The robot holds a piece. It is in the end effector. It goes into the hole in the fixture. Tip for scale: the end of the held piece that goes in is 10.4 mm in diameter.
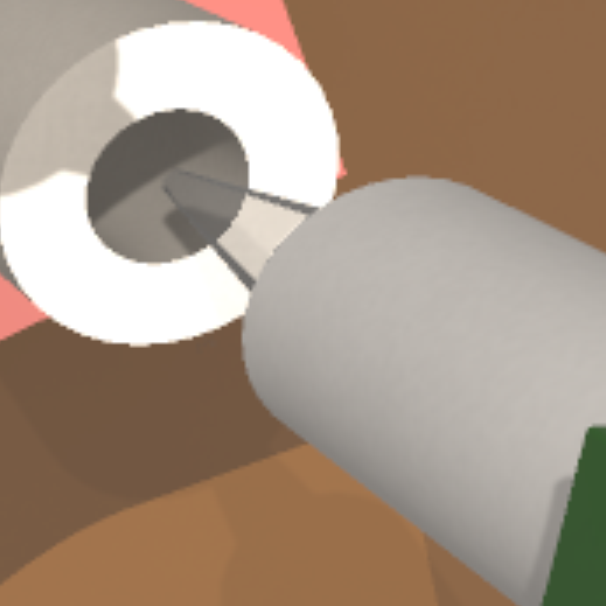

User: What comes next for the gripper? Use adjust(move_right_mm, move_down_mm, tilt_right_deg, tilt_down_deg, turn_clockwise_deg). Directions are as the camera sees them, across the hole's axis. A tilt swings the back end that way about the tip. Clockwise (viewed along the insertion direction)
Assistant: adjust(-0.6, 0.4, 0, 0, 0)
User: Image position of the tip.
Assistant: [176, 183]
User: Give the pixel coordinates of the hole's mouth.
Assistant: [167, 187]
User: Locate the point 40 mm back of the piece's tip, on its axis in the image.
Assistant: [462, 361]
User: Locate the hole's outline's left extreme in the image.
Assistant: [86, 187]
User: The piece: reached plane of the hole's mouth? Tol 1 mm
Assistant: Yes
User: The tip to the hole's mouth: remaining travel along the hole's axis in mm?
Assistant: 0.1 mm
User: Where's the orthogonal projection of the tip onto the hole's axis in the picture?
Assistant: [167, 188]
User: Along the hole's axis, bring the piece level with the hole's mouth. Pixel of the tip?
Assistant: [175, 182]
